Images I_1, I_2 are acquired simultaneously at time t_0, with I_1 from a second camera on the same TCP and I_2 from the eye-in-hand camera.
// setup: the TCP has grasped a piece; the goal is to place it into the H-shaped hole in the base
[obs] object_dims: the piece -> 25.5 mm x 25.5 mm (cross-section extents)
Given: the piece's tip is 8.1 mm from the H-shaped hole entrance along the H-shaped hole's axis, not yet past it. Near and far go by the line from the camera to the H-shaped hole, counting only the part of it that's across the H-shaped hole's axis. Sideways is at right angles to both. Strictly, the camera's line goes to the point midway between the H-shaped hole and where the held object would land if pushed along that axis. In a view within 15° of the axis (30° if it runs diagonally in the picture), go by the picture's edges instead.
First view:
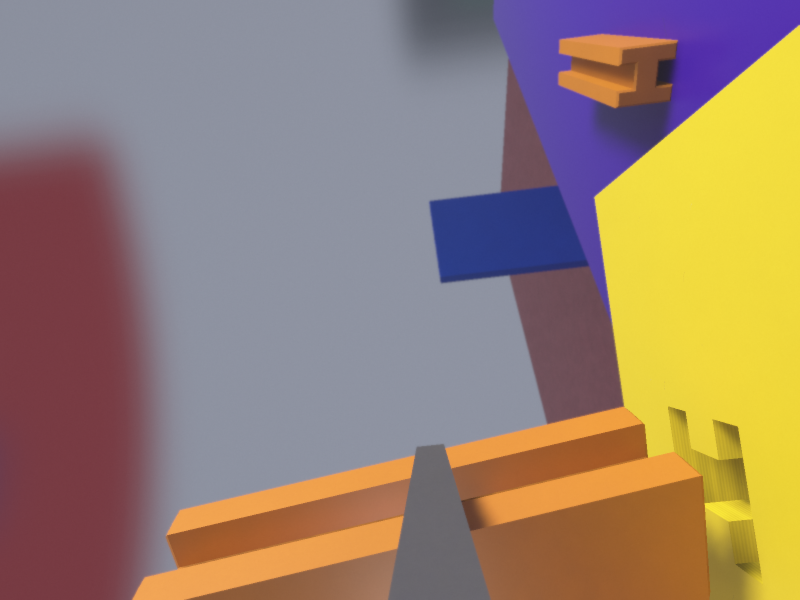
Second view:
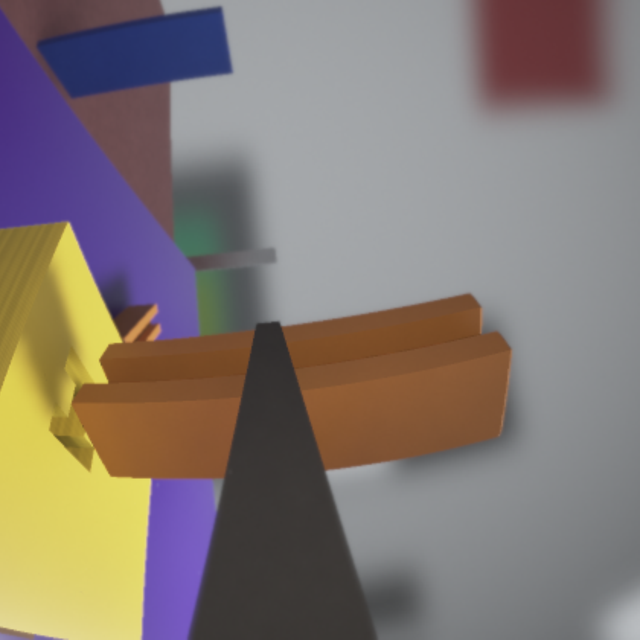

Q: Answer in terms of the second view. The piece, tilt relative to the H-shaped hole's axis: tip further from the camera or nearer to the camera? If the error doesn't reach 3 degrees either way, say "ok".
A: further
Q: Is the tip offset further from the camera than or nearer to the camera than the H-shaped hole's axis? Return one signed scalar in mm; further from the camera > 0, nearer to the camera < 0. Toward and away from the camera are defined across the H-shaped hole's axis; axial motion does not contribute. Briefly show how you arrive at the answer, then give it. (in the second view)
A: The second view: tip at [106, 409], H-shaped hole at [79, 411]
The first view: tip at [667, 493], H-shaped hole at [708, 483]
Let g be the gap along the axis, d the offset away from the second view's camera, and s the offset downward in the second view
s ≈ -0.6 mm
In the second view it looks 6.9 mm out along the axis: 0.91 g + 0.42 d = 6.9
In the first view it looks 1.2 mm across the axis (down is positive): -0.98 d - 0.21 s = 1.2
Solving: g = 8.1 mm, d = -1.1 mm
Answer: -1.1
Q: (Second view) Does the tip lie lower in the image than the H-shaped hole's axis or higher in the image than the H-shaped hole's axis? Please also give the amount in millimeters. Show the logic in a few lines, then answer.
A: Tip at [106, 409], H-shaped hole at [79, 411]
Gap along the axis ≈ 8.1 mm
Pushed straight in, it lands at [78, 409]
Its miss has a component of 2.2 px toward the top of the picture
Scale that way ≈ 3.65 px/mm
Offset = 2.2 / 3.65 = 0.6 mm
Answer: 0.6 mm higher
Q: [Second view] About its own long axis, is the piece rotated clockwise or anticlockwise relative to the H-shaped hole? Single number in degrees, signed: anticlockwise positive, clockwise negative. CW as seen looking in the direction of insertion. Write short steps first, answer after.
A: Across its tip, its midline runs from [89, 373] to [121, 441]
Matched to the H-shaped hole, that would run from [84, 385] to [124, 430]
So it's rolled about 19° clockwise
Answer: -19
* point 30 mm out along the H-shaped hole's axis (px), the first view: [552, 499]
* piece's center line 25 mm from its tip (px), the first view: [541, 524]
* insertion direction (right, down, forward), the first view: [0.99, -0.11, -0.03]
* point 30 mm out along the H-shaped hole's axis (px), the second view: [188, 410]
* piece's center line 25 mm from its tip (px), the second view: [197, 407]
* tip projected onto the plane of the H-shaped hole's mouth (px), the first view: [709, 489]
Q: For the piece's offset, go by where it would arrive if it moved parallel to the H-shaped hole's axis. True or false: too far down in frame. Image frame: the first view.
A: True
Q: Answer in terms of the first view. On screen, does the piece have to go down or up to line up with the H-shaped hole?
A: Up
